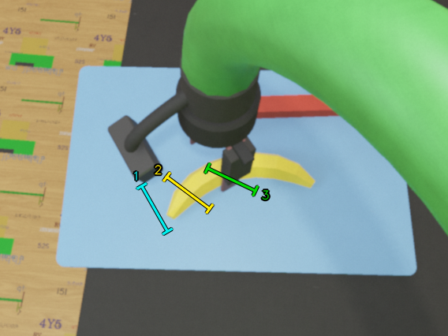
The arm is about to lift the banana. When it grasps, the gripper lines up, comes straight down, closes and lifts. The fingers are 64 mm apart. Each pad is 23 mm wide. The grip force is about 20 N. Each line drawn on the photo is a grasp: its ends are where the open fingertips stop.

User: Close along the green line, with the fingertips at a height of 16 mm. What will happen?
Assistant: A finger hits the banana on the way in.
